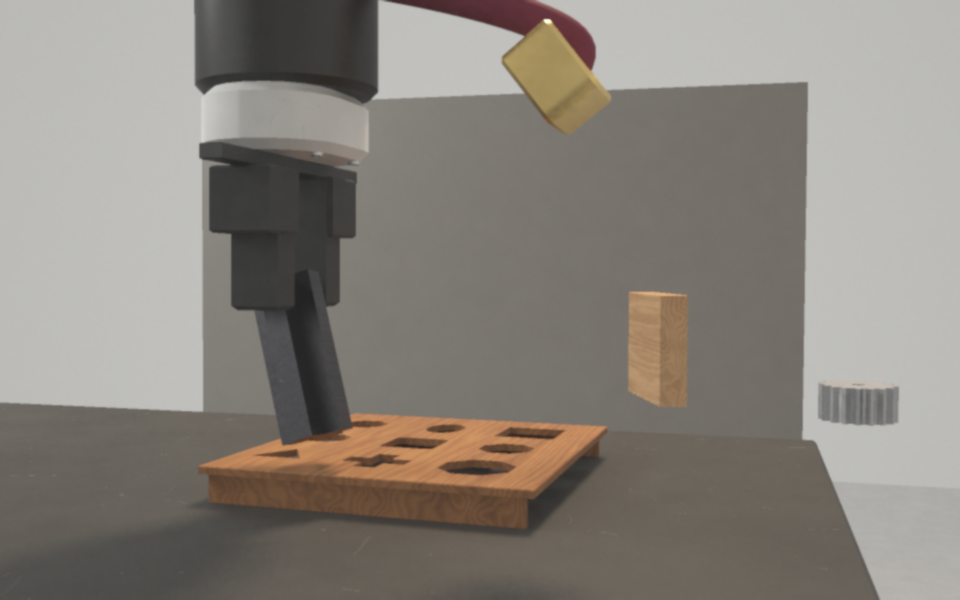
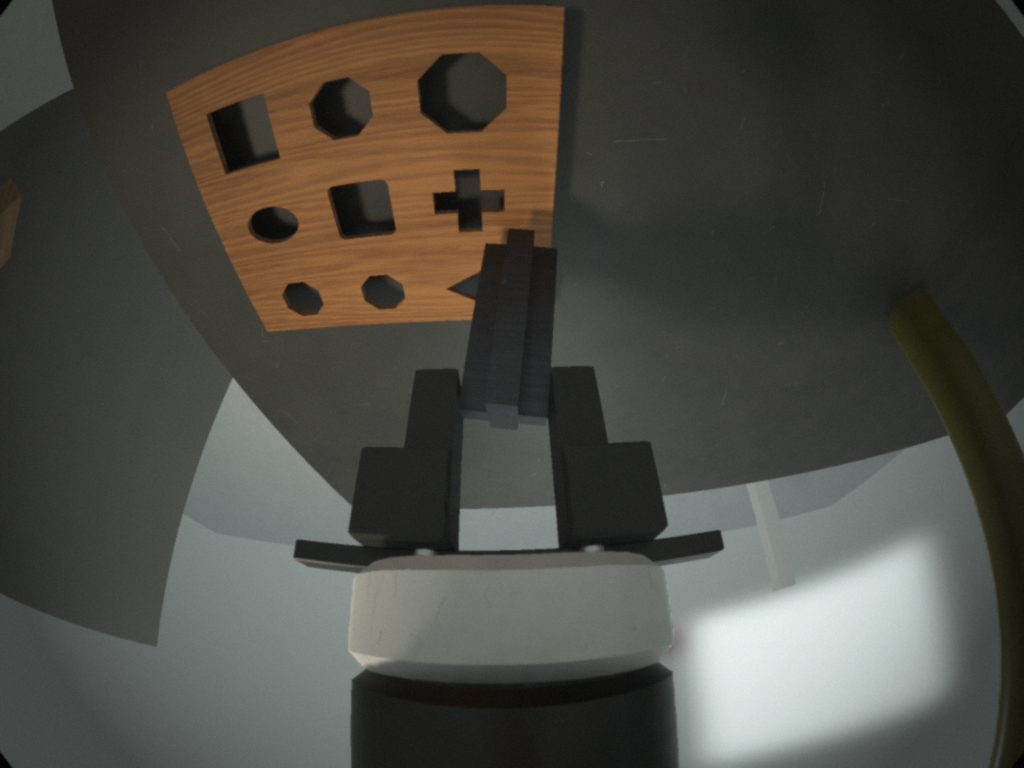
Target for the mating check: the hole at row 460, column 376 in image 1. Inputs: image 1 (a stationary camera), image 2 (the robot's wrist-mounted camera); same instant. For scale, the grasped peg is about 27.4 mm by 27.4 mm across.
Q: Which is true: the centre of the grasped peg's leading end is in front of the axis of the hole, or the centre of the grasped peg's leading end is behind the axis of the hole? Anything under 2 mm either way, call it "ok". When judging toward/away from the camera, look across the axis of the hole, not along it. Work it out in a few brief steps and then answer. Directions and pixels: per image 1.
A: Image 1: tip at [317, 436], hole at [376, 460]
Image 2: tip at [521, 253], hole at [468, 201]
Let g be the gap along the axis, d the offset away from image 1's camera, and s the offset to the right in image 1
s ≈ -24.0 mm
In image 1 it looks 9.7 mm out along the axis: 0.98 g + 0.19 d + 0.01 s = 9.7
In image 2 it looks 22.9 mm across the axis (right is positive): -0.81 d - 0.58 s = 22.9
Solving: g = 12.3 mm, d = -11.1 mm
=> In front
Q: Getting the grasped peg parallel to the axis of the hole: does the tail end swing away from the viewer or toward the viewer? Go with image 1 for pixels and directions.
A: Toward
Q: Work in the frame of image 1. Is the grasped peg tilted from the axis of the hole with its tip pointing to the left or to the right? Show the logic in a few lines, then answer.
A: Tip at [317, 436]
50 mm back along its center line: [292, 317]
If it were straight, that would be at [317, 312]
The difference has a component of 26.8 px to the left
At about 2.51 px/mm, that's 26.8 / 2.51 = 10.7 mm
Its tail end leans asin(10.7 / 50) = 12° that way, so its tip points to the right
=> Right
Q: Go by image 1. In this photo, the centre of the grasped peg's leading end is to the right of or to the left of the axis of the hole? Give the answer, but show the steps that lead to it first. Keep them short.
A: Tip at [317, 436], hole at [376, 460]
Gap along the axis ≈ 12.1 mm
Pushed straight in, it lands at [317, 467]
Its miss has a component of 59.3 px to the left
Scale that way ≈ 2.47 px/mm
Offset = 59.3 / 2.47 = 24.0 mm
=> Left
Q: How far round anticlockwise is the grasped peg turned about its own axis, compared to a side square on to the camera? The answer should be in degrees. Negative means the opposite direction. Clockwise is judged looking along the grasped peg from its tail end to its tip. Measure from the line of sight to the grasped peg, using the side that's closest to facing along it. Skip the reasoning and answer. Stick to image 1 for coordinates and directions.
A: -27
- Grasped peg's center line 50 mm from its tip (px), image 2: [507, 371]
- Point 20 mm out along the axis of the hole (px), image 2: [465, 226]
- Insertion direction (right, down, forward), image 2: [-0.03, -0.79, 0.62]
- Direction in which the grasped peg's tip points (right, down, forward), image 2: [0.10, -0.93, 0.36]
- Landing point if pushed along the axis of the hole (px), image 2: [519, 237]
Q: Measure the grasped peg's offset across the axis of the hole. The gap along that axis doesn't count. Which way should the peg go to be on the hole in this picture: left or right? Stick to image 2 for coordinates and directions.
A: left
